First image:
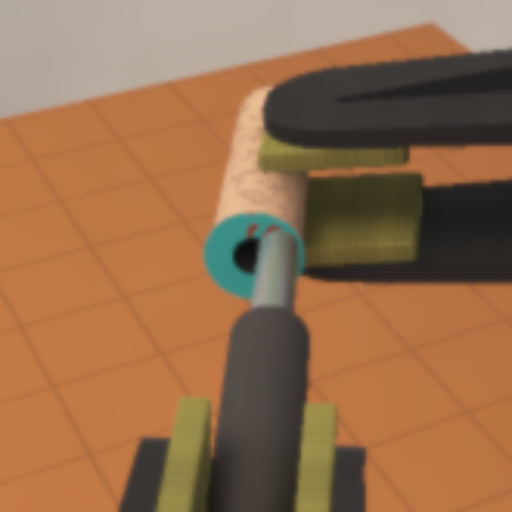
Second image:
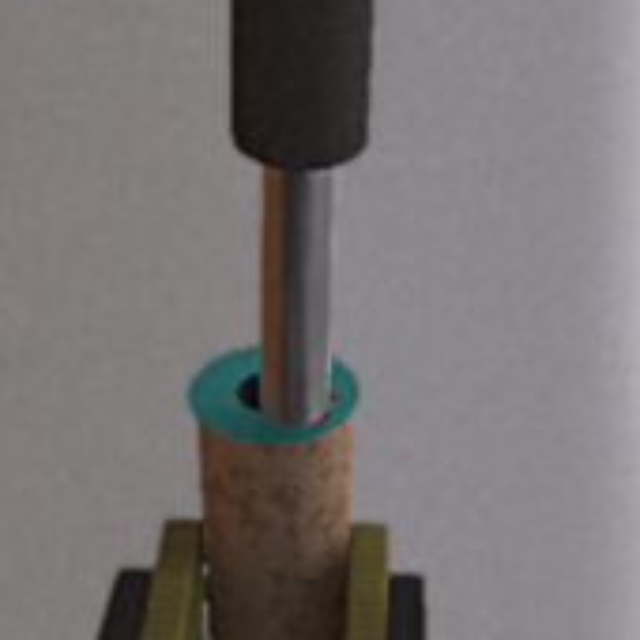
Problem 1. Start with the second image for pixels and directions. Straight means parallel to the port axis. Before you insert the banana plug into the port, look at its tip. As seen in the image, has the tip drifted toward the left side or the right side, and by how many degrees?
The left side, 2 degrees
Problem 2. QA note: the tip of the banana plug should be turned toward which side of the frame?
Right
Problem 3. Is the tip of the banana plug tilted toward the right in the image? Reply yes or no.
no
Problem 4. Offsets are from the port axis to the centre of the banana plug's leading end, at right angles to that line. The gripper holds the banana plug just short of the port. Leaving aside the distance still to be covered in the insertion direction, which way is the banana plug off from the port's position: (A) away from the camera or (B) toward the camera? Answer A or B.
B
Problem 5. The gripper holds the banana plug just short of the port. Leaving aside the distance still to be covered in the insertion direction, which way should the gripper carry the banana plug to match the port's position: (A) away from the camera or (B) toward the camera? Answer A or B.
A
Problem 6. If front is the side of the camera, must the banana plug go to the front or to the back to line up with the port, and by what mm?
To the back, 2.8 mm.
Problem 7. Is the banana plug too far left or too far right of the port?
right
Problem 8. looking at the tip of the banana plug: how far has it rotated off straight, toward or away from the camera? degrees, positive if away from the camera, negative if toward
+2°
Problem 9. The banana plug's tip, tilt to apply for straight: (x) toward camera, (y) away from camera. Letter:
x
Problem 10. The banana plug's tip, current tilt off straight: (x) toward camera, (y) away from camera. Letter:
y
